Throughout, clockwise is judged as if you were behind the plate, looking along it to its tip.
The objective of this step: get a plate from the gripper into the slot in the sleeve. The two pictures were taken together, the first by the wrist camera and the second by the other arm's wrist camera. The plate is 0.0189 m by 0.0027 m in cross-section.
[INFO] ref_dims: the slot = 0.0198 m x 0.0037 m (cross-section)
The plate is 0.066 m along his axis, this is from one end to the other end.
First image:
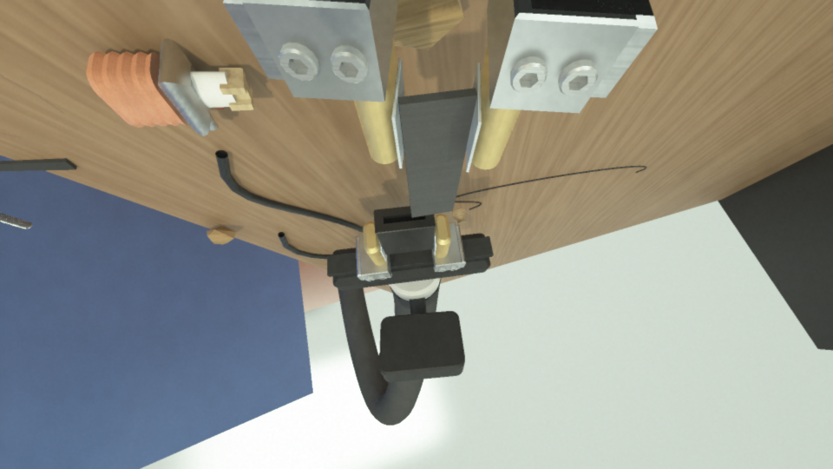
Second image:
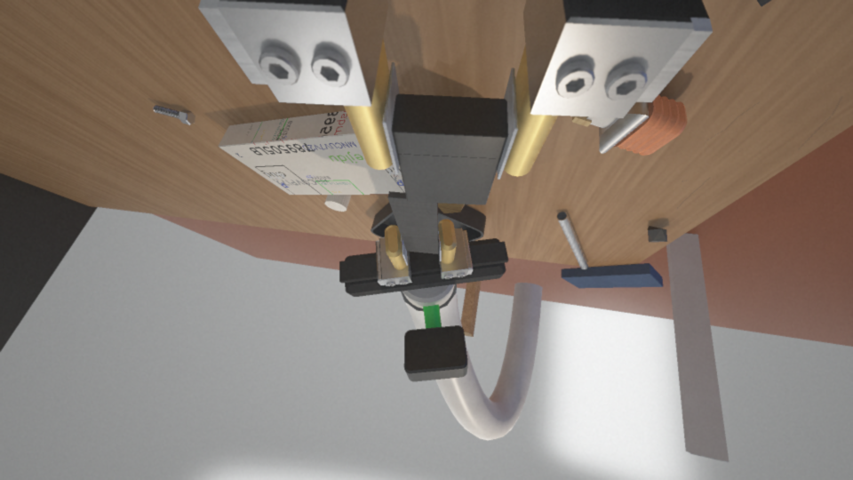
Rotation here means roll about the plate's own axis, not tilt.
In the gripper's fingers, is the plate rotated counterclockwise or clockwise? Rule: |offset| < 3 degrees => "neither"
counterclockwise
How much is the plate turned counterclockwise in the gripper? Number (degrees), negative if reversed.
13.0
